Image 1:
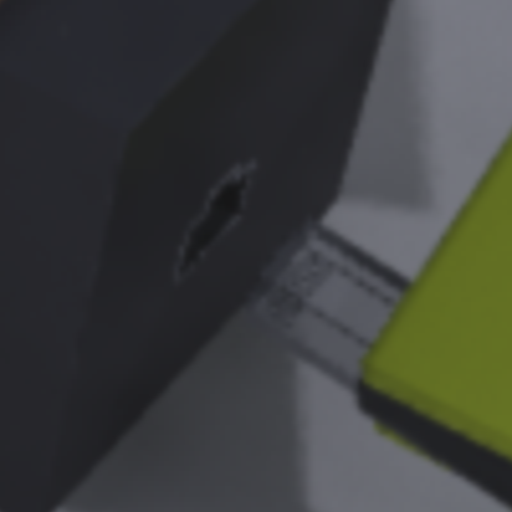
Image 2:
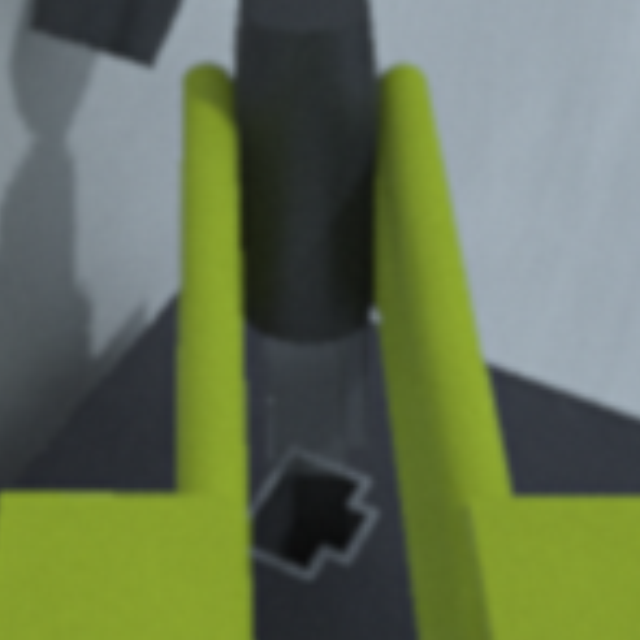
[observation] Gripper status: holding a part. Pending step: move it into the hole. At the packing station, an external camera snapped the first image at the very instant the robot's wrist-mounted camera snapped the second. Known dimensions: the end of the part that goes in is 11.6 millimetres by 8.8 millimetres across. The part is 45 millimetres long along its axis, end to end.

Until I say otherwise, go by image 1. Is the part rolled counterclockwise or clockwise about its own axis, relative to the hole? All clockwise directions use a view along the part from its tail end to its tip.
Counterclockwise
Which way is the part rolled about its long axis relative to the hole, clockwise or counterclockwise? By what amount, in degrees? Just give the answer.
Counterclockwise, 29°
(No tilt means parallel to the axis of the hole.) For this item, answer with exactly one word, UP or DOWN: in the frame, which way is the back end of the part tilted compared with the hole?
DOWN
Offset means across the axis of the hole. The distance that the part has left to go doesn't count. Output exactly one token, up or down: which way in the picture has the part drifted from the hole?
down
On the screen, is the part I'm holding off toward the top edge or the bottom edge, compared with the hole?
bottom
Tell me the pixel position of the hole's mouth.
(213, 223)
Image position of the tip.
(276, 269)
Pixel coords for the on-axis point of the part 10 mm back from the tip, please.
(356, 320)
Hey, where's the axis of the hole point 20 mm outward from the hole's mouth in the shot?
(380, 310)
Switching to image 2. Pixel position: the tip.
(305, 432)
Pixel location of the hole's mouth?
(300, 511)
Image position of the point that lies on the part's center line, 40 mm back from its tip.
(304, 46)
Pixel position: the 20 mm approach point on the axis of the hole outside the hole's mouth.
(307, 344)
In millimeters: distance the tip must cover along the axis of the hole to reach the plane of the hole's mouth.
8.5 mm
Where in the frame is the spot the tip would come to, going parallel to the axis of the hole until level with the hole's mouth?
(302, 500)
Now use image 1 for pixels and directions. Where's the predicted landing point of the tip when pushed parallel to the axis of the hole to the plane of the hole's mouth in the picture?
(206, 232)
